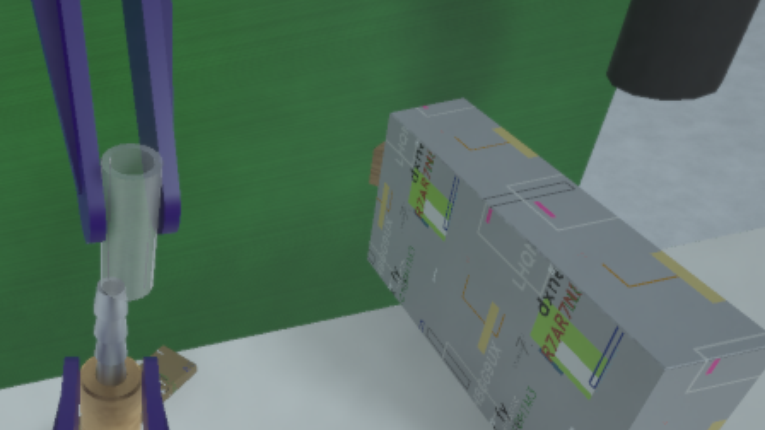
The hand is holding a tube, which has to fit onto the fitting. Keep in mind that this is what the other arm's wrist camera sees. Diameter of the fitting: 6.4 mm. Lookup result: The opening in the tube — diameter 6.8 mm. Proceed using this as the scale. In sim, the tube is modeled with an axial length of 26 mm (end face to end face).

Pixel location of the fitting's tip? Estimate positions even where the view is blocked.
[110, 286]
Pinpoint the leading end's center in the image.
[126, 282]
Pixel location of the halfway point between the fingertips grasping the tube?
[131, 238]
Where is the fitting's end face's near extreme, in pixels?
[110, 295]
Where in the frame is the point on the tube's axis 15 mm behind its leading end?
[129, 217]
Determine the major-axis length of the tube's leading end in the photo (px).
52
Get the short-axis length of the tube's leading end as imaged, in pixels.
37
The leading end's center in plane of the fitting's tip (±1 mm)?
Yes
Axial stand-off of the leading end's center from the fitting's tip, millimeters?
0 mm
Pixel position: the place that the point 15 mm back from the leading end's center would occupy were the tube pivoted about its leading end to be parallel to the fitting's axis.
[128, 214]
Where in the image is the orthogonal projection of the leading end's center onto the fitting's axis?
[110, 284]
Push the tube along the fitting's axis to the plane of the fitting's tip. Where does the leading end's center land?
[126, 284]
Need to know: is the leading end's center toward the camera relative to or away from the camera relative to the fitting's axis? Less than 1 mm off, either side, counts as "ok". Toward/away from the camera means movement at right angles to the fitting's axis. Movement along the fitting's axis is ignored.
ok
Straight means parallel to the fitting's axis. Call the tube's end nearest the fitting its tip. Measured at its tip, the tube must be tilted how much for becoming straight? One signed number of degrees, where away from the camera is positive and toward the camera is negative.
-4°
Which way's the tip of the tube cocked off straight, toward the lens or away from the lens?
Away
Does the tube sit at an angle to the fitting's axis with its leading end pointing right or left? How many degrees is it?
1° left
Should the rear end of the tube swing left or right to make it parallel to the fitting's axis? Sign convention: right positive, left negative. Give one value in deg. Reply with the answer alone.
-1
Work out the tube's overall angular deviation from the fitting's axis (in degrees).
4
